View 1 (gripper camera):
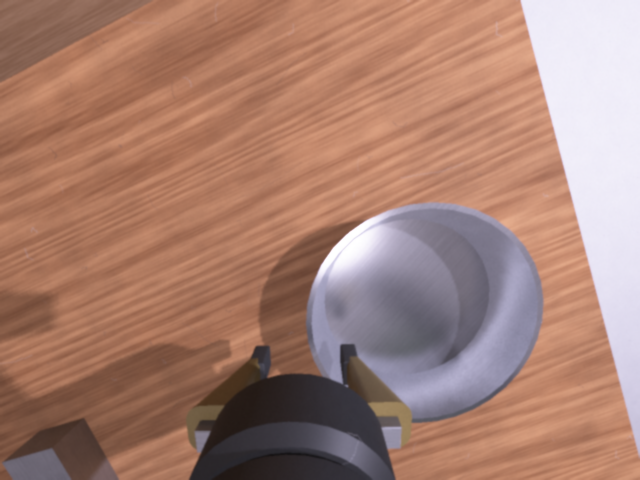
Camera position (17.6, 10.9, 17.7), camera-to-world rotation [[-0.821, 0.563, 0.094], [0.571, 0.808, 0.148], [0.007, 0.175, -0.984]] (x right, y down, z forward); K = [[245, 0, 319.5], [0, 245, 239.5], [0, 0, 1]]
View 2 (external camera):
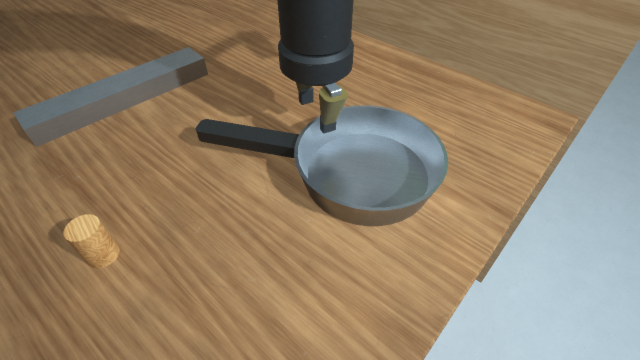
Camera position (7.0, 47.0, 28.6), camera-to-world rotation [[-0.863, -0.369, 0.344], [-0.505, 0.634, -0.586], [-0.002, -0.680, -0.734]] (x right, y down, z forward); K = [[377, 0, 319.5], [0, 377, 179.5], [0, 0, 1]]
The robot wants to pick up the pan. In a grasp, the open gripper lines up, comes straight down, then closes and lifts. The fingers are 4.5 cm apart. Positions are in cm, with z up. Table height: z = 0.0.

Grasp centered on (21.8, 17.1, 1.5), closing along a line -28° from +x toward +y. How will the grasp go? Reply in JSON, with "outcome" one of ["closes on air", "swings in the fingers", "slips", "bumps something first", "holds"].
{"outcome": "swings in the fingers"}
